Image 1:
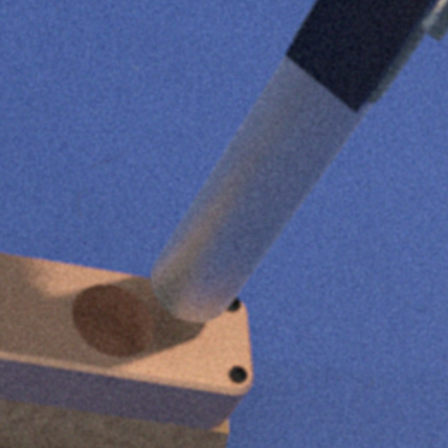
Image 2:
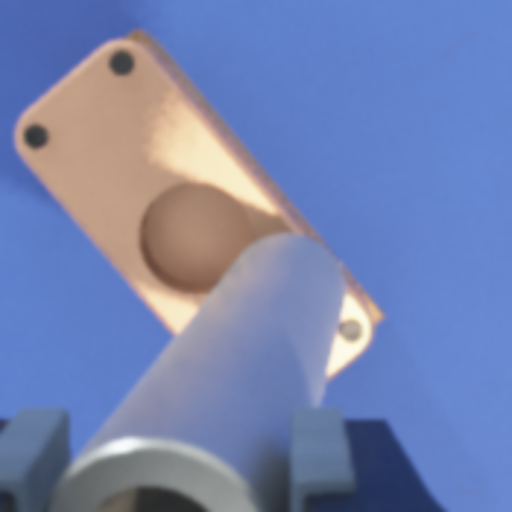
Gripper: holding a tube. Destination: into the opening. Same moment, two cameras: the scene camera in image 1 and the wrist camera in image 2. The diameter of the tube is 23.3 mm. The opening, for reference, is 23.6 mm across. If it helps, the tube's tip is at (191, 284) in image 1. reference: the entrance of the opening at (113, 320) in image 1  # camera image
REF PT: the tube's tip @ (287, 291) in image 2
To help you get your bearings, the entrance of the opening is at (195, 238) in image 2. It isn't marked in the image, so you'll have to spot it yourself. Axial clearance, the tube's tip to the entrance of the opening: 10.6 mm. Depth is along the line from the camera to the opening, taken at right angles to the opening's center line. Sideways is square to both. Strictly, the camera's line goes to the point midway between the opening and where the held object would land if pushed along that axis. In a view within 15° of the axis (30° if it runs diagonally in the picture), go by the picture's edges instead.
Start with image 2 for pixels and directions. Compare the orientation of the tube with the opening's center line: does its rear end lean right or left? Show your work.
Tip at (287, 291)
50 mm back along its center line: (259, 348)
If it were straight, that would be at (289, 342)
The difference has a component of 30.2 px left
At about 6.28 px/mm, that's 30.2 / 6.28 = 4.8 mm
Its rear end leans asin(4.8 / 50) = 6° that way, so its tip points right
Final answer: left

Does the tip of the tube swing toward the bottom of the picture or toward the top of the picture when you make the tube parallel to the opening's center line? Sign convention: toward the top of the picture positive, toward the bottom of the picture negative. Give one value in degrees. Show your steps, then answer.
Tip at (287, 291)
50 mm back along its center line: (259, 348)
If it were straight, that would be at (289, 342)
The difference has a component of 5.9 px toward the bottom of the picture
At about 6.06 px/mm, that's 5.9 / 6.06 = 1.0 mm
Its rear end leans asin(1.0 / 50) = 1° that way, so its tip points toward the top of the picture
Final answer: -1

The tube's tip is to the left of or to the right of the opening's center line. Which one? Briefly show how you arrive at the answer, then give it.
Tip at (287, 291), opening at (195, 238)
Gap along the axis ≈ 10.6 mm
Pushed straight in, it lands at (287, 282)
Its miss has a component of 91.3 px right
Scale that way ≈ 4.89 px/mm
Offset = 91.3 / 4.89 = 18.7 mm
Final answer: right

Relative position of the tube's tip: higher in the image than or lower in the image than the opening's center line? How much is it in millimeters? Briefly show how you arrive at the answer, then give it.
Tip at (287, 291), opening at (195, 238)
Gap along the axis ≈ 10.6 mm
Pushed straight in, it lands at (287, 282)
Its miss has a component of 44.1 px toward the bottom of the picture
Scale that way ≈ 4.8 px/mm
Offset = 44.1 / 4.8 = 9.2 mm
Final answer: 9.2 mm lower

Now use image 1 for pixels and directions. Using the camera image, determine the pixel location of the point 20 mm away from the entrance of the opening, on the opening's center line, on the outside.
(138, 279)

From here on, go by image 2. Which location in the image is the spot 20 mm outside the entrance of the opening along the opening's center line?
(189, 251)

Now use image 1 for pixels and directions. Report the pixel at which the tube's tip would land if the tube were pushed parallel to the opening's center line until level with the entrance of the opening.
(177, 306)

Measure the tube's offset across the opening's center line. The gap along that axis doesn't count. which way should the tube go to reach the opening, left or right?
left
